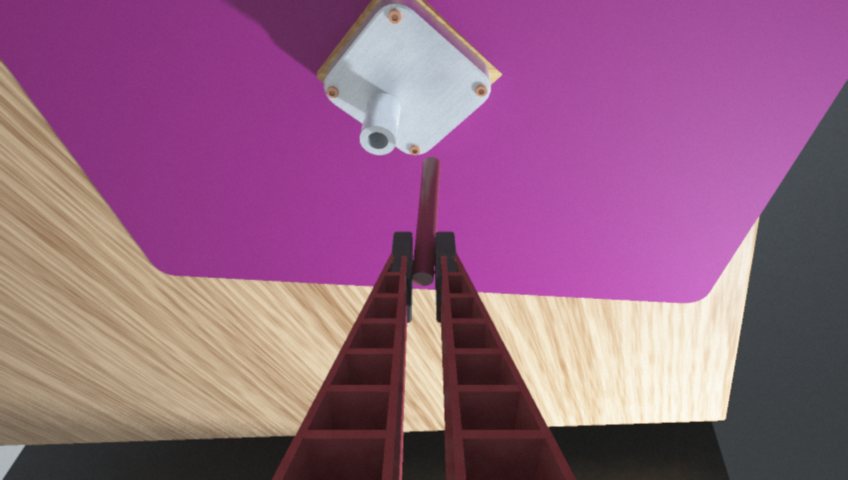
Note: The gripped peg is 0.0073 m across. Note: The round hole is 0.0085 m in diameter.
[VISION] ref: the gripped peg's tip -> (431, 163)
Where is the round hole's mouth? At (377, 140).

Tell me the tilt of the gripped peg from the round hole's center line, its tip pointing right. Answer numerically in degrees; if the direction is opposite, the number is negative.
+0.8

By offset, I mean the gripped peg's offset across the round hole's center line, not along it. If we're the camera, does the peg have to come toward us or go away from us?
toward us

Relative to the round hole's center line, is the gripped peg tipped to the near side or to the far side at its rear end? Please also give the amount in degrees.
Near side, 1.1°

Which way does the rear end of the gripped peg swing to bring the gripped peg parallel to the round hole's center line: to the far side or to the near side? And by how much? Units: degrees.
Far side, 1.1°

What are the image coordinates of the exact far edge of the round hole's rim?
(377, 149)

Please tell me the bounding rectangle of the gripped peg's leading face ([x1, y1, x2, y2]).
[422, 156, 440, 170]

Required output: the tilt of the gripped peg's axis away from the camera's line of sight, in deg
39.8°

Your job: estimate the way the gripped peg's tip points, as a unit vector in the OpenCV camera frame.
[0.06, -0.75, 0.66]

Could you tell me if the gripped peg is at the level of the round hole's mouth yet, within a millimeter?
No

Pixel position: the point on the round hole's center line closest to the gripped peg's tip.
(376, 146)

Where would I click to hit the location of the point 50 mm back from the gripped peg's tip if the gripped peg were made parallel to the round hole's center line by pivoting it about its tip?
(425, 262)
